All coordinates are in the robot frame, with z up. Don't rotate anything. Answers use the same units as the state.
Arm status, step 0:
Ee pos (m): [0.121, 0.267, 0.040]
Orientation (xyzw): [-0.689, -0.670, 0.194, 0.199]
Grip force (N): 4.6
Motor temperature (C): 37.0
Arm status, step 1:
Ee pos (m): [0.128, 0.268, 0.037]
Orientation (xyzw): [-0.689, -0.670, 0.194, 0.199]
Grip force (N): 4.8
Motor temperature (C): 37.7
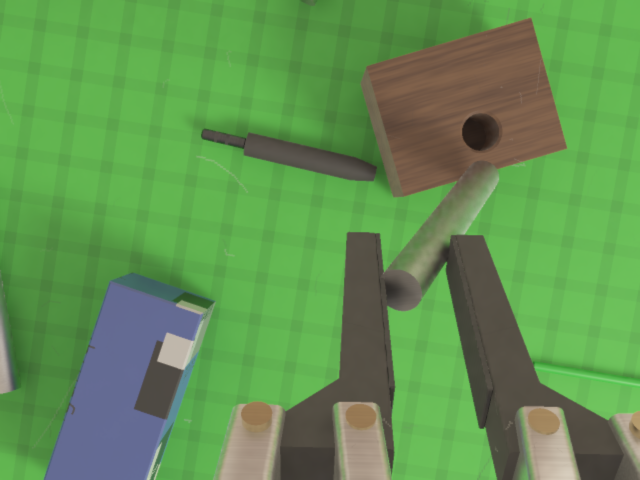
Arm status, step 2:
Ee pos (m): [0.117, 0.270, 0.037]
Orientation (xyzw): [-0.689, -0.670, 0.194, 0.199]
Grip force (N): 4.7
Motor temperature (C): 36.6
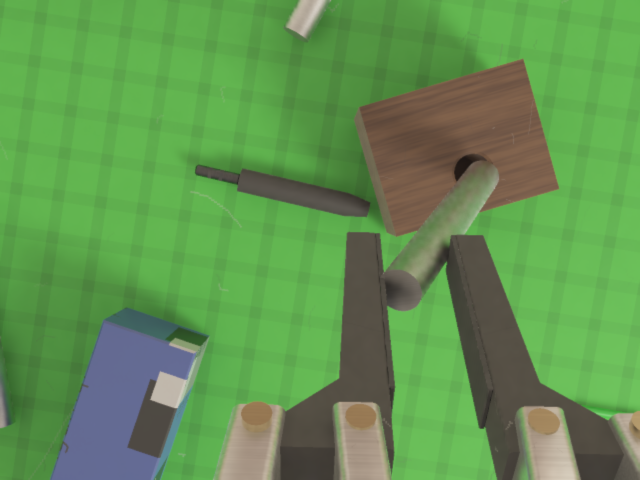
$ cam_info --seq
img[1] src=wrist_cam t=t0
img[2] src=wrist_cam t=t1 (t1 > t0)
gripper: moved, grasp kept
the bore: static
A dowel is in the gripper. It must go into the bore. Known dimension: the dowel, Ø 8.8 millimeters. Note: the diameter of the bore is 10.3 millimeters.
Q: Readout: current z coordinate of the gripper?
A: 0.037

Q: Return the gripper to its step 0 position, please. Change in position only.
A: [0.004, -0.003, 0.003]

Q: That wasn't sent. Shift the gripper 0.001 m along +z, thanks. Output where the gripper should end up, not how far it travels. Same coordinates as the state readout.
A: [0.117, 0.270, 0.038]
